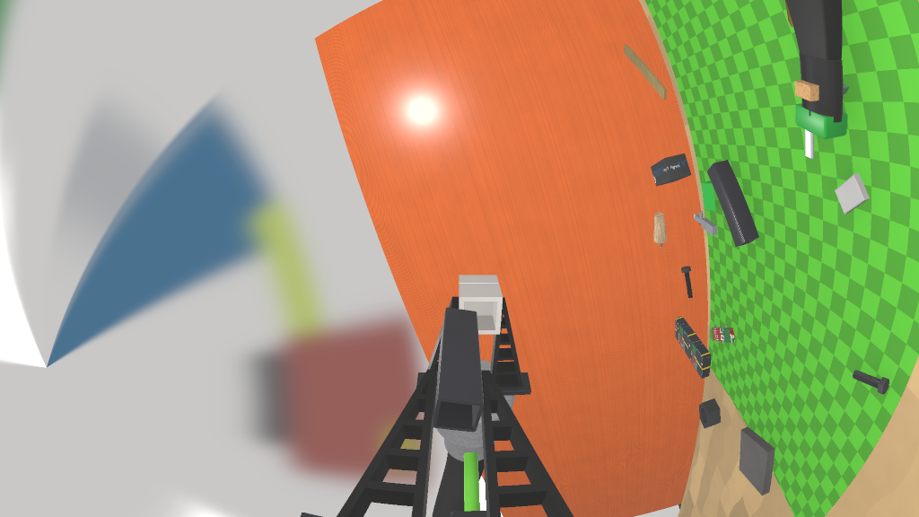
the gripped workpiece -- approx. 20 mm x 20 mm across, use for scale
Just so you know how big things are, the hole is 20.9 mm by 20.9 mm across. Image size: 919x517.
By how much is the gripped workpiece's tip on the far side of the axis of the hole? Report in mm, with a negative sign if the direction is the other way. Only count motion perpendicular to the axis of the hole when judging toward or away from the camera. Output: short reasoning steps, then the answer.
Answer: Leading end at (459, 322), hole at (480, 316)
Gap along the axis ≈ 1.5 mm
Pushed straight in, it lands at (459, 321)
Its miss has a component of 4.0 px further from the camera
Scale that way ≈ 1.35 px/mm
Offset = 4.0 / 1.35 = 3.0 mm
So: 3.0
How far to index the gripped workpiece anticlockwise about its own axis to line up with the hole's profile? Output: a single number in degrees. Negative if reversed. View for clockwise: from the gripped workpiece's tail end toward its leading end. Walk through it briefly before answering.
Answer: Across its leading end, its midline runs from (443, 320) to (474, 324)
Matched to the hole, that would run from (443, 322) to (474, 322)
So it's rolled about 9° clockwise
So: 9
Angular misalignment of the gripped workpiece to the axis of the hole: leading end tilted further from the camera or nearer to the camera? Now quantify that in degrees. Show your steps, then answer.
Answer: Leading end at (459, 322)
50 mm back along its center line: (458, 373)
If it were straight, that would be at (459, 371)
The difference has a component of 1.9 px further from the camera
At about 1.5 px/mm, that's 1.9 / 1.5 = 1.3 mm
Its tail end leans asin(1.3 / 50) = 1° that way, so its leading end points nearer to the camera
So: 1 degree nearer
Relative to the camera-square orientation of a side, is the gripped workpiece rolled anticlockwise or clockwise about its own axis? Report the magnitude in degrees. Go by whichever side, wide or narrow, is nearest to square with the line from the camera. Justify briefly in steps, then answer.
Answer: Across its leading end, its midline runs from (443, 320) to (474, 324)
Square to the camera, that would run from (443, 322) to (474, 322)
So it's rolled about 8° clockwise
So: 8 degrees clockwise
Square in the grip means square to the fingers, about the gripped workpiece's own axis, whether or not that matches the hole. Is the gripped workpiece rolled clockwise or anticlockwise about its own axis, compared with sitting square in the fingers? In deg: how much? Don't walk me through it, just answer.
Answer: 9 degrees clockwise
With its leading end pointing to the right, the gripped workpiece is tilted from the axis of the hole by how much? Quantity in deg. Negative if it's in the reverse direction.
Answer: 1
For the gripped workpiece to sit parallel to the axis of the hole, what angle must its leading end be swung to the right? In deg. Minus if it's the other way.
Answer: -1
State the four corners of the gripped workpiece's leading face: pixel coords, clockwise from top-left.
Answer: (445, 307), (477, 311), (471, 337), (441, 333)
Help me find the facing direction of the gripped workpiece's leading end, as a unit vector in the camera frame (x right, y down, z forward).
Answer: [0.01, -0.35, 0.94]
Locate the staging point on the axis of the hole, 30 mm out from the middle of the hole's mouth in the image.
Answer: (483, 342)
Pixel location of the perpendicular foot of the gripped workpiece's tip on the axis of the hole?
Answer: (480, 317)
